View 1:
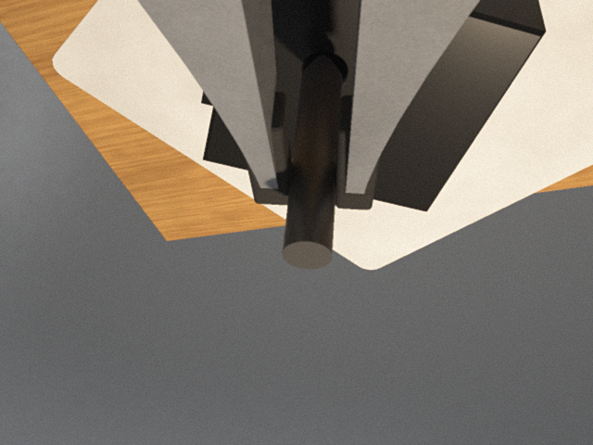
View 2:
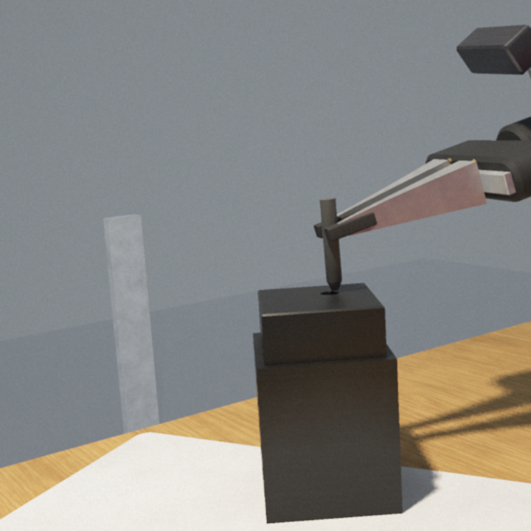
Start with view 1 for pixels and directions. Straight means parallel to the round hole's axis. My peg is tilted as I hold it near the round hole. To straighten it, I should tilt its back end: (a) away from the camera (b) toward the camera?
b

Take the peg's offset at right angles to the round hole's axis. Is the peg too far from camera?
No

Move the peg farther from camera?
Yes

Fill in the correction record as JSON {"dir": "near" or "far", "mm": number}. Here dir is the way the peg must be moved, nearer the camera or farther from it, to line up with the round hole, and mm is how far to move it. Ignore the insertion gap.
{"dir": "far", "mm": 4.3}

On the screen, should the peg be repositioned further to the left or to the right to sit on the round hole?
It should be repositioned further to the right.

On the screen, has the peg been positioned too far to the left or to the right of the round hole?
It has been positioned too far to the left.
